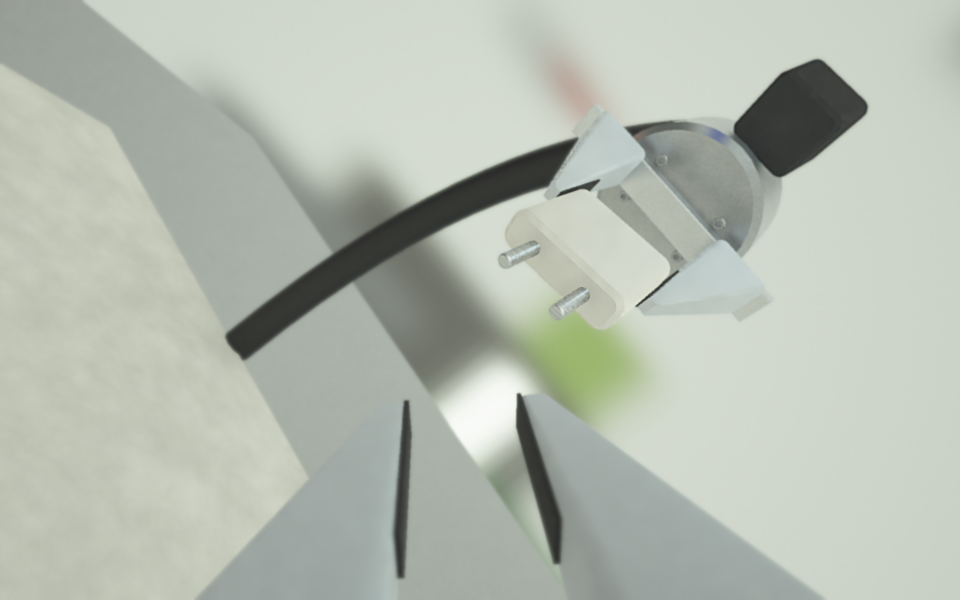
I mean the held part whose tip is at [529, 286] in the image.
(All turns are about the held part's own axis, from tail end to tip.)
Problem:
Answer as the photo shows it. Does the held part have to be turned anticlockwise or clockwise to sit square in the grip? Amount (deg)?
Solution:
clockwise, 8.1 degrees

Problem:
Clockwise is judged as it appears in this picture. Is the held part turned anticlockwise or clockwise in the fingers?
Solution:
anticlockwise

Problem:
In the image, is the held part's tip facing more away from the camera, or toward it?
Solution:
toward

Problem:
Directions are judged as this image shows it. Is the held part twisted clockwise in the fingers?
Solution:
no

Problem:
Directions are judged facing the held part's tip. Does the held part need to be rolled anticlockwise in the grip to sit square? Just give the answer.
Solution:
no
